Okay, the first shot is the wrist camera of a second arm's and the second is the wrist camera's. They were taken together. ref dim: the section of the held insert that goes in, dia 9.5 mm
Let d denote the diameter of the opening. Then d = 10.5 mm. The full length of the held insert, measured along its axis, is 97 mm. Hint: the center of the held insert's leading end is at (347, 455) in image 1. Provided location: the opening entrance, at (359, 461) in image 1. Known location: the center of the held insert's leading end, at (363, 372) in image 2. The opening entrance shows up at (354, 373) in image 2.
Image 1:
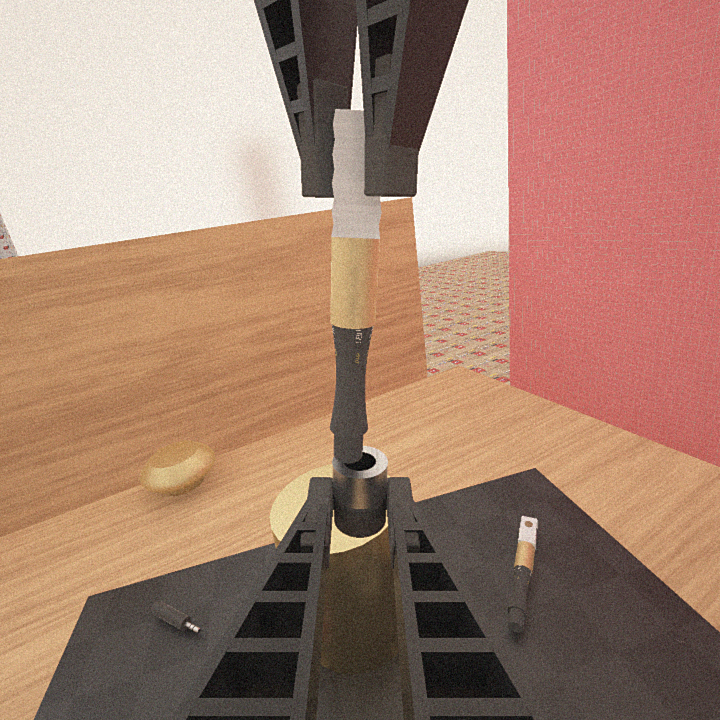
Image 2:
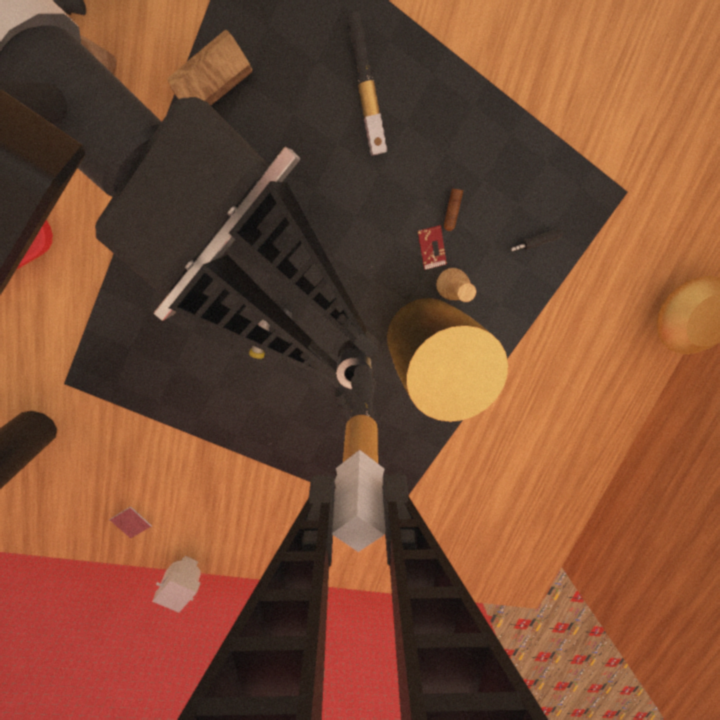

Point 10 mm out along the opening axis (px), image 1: (359, 433)
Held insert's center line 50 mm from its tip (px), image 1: (353, 305)
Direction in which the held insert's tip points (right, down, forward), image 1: [-0.04, 0.93, 0.37]
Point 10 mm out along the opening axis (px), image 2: (354, 383)
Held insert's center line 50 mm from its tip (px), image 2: (361, 435)
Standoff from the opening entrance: 0.3 mm
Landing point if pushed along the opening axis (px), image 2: (363, 372)
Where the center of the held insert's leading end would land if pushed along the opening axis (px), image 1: (347, 455)
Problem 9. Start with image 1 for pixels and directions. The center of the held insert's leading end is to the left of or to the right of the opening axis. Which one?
Left
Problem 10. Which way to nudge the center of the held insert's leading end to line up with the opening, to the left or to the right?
Right
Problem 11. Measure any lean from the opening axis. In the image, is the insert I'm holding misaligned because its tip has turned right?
No
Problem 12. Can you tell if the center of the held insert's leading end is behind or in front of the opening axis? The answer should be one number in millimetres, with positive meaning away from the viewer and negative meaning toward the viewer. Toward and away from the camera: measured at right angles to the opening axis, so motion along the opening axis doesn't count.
+2.9
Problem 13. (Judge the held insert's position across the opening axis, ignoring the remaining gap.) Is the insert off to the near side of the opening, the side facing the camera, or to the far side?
far
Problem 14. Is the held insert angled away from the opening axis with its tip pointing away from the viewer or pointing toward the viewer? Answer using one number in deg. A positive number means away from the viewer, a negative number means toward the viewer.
+1
